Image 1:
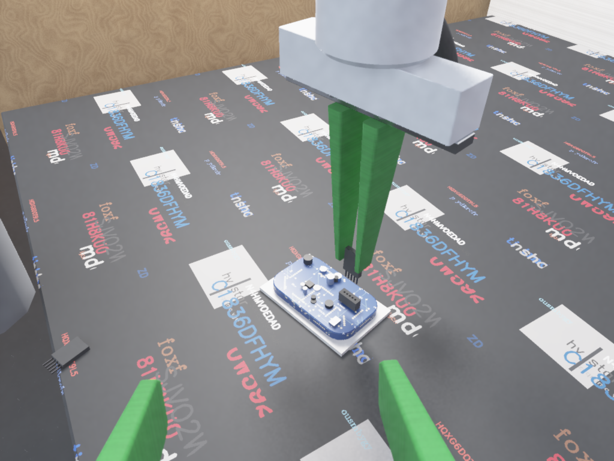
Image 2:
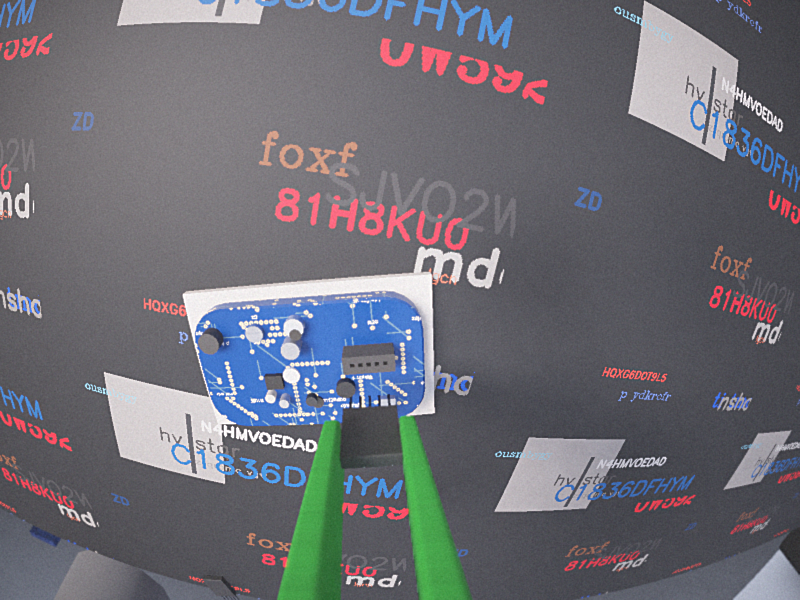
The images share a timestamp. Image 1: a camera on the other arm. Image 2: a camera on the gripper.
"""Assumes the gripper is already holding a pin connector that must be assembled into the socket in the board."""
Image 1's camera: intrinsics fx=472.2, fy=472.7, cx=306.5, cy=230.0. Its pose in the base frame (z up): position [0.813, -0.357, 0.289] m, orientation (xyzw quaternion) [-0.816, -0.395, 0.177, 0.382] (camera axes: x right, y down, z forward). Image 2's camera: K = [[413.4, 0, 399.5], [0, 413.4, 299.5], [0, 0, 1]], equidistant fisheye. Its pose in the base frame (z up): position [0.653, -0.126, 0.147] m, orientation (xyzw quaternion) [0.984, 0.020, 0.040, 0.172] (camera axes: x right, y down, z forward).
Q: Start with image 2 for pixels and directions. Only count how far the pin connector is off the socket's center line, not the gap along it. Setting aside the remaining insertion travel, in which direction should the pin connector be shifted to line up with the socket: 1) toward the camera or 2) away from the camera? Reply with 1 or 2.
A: 1
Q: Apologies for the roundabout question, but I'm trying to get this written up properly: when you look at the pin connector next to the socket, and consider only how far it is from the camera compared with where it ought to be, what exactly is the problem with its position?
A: It's too far from the camera
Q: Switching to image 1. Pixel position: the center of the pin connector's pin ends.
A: [351, 280]
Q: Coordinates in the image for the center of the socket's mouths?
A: [349, 295]
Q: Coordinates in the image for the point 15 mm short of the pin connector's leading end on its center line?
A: [353, 264]
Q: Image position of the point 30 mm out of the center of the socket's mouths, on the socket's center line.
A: [353, 265]
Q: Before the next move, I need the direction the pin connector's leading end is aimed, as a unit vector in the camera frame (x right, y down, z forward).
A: [-0.03, 0.77, 0.64]
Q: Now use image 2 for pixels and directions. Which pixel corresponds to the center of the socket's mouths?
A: [368, 364]
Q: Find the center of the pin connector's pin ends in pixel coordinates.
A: [369, 396]
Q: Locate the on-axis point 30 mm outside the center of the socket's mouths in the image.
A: [369, 423]
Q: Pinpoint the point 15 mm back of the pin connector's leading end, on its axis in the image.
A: [370, 429]
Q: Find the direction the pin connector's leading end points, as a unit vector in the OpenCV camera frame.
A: [-0.08, -0.33, 0.94]
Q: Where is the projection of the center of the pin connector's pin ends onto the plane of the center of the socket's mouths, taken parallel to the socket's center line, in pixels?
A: [369, 366]
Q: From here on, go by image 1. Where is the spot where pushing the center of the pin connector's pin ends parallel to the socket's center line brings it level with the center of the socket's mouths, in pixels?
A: [349, 296]
